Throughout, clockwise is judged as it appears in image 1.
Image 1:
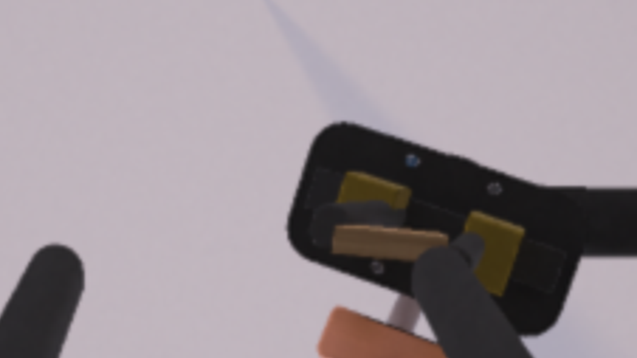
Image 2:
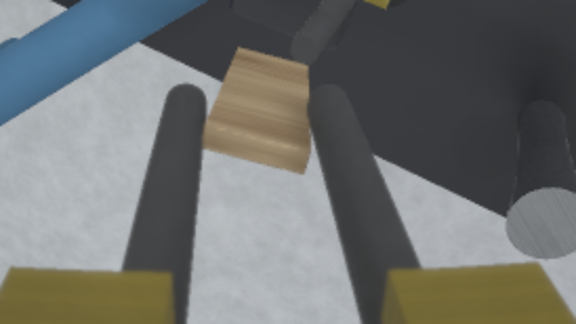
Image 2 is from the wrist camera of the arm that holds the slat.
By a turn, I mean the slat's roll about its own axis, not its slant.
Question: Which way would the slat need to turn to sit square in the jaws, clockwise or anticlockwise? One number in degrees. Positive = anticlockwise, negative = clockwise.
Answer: -13
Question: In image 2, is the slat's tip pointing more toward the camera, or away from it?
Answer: Away
